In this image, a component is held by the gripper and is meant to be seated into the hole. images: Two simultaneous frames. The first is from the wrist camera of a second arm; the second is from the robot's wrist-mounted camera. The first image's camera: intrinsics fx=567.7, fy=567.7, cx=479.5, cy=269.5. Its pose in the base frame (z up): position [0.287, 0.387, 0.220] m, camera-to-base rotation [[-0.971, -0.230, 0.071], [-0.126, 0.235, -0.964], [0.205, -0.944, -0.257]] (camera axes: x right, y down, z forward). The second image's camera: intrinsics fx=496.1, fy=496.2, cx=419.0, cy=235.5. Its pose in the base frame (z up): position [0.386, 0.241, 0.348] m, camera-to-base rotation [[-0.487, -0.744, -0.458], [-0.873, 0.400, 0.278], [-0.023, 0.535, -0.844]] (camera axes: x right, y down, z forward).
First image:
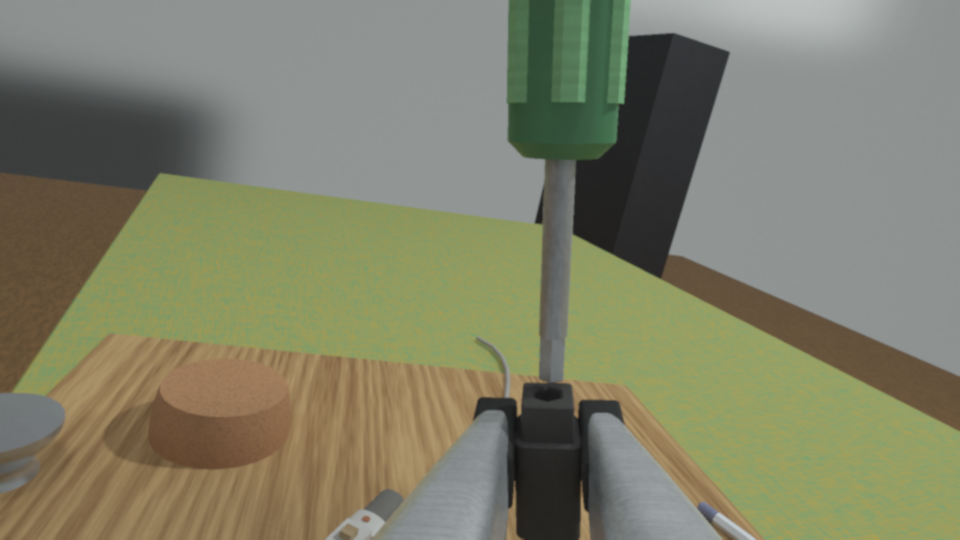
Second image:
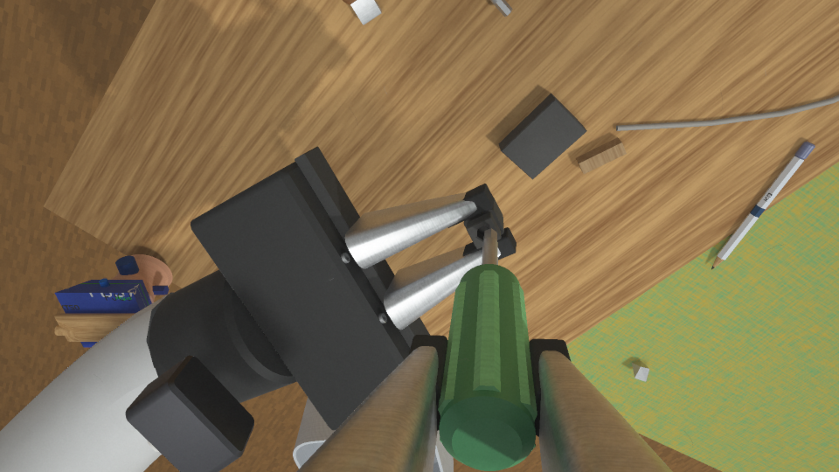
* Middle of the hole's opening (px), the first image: (547, 393)
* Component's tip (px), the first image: (551, 378)
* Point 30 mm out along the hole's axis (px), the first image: (546, 255)
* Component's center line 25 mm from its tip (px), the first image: (555, 265)
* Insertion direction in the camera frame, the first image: [0.03, 0.97, 0.23]
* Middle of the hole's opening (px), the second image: (483, 233)
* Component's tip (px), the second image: (490, 234)
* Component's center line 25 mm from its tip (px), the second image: (489, 259)
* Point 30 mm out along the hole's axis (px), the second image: (482, 260)
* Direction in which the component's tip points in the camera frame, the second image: [0.14, -0.39, 0.91]
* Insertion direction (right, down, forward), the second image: [0.13, -0.34, 0.93]
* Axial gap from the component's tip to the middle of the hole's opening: 2.3 mm
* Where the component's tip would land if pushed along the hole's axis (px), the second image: (490, 232)
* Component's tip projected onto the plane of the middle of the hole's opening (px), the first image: (551, 388)
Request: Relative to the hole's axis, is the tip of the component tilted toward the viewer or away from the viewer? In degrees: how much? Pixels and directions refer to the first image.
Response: 1° away
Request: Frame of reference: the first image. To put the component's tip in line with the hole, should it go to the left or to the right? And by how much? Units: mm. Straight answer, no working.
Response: 0.8 mm left
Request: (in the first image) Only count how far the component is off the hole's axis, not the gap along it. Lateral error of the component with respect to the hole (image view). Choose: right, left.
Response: Right
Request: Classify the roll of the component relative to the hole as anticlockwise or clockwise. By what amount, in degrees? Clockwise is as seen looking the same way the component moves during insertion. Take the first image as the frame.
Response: 4° clockwise
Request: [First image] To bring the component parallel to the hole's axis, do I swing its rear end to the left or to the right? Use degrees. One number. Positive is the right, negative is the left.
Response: -2
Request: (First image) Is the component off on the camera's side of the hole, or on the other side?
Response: the other side
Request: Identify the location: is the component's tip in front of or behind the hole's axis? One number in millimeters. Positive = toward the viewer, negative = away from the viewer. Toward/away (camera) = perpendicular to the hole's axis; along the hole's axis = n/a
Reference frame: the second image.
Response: 0.6
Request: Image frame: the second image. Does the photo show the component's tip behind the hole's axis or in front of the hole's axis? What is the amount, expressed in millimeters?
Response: 0.6 mm in front
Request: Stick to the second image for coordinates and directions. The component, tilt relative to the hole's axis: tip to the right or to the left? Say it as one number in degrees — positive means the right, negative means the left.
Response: 0
